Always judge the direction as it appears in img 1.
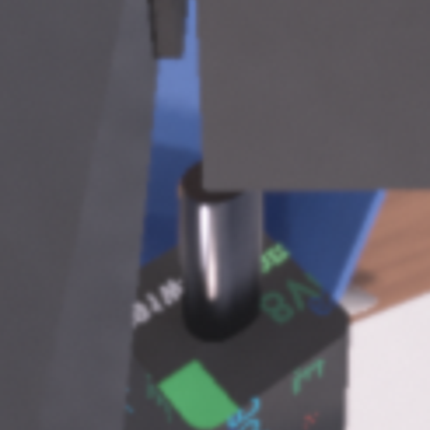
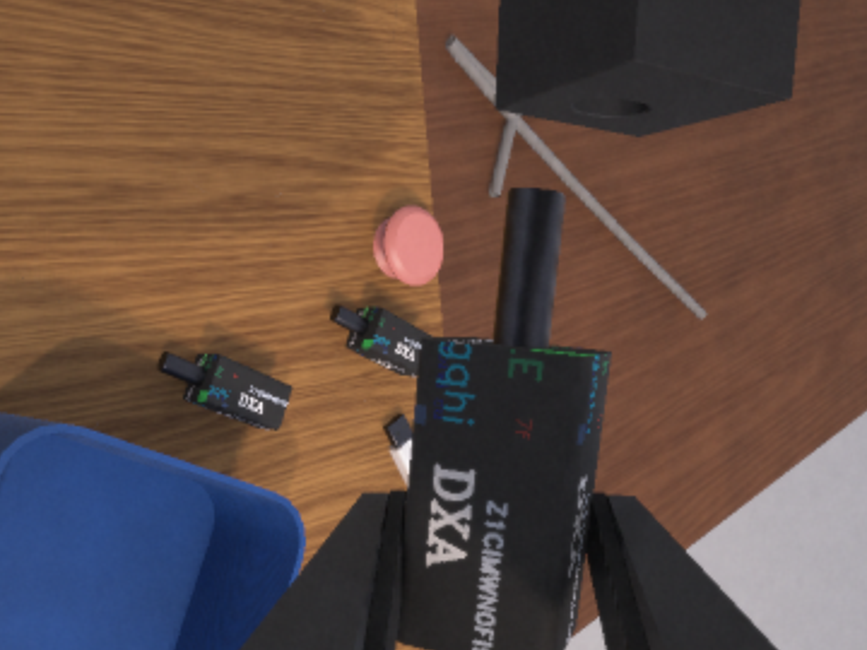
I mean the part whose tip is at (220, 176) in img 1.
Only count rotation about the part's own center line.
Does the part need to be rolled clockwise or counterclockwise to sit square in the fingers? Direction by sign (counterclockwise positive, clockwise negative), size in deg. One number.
16

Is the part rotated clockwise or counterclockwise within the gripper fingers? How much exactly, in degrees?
Clockwise, 16°
